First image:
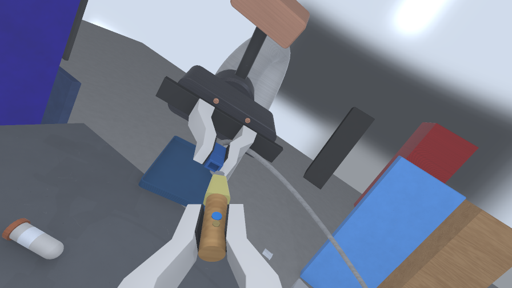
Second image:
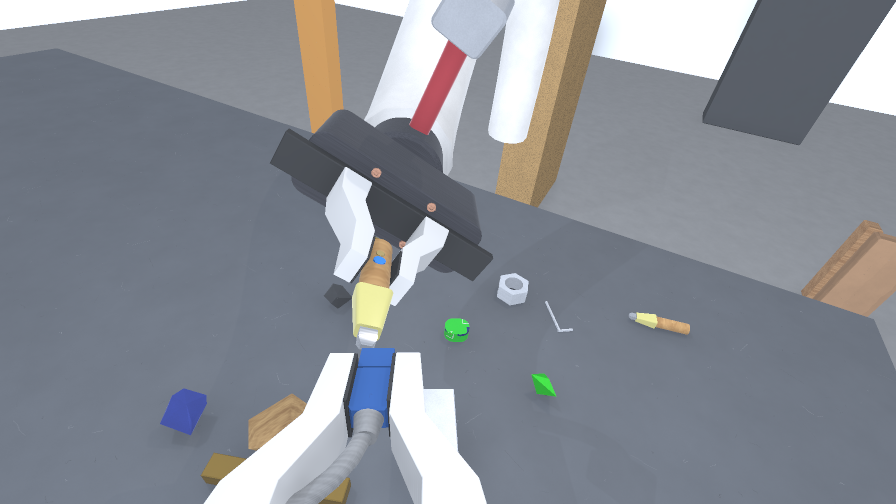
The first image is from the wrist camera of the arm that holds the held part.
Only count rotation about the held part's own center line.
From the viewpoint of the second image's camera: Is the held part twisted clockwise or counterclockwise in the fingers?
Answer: counterclockwise
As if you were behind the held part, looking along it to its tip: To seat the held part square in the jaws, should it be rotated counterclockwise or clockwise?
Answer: counterclockwise
